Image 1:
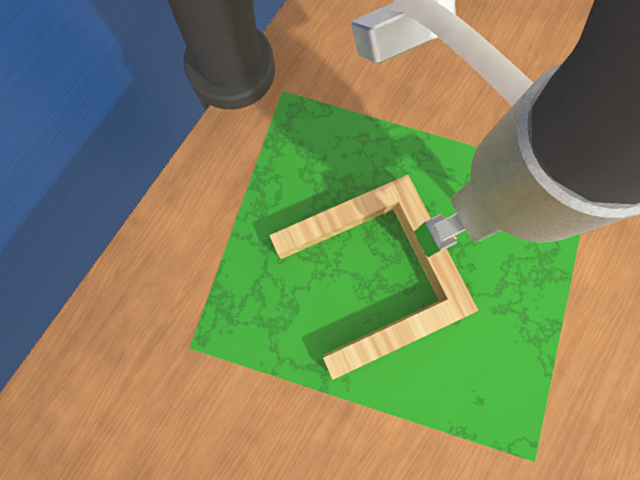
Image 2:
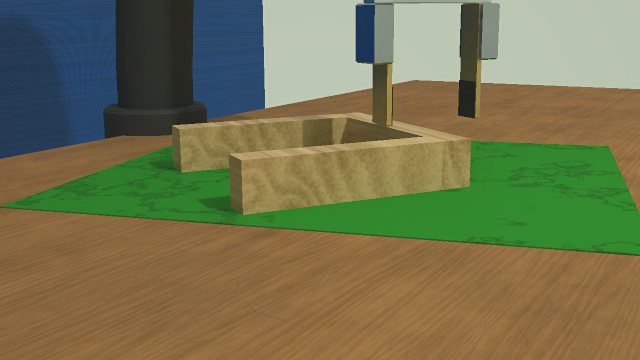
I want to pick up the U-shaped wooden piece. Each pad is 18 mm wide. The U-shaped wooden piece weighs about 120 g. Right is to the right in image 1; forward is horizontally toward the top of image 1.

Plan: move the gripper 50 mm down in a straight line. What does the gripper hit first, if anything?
The U-shaped wooden piece
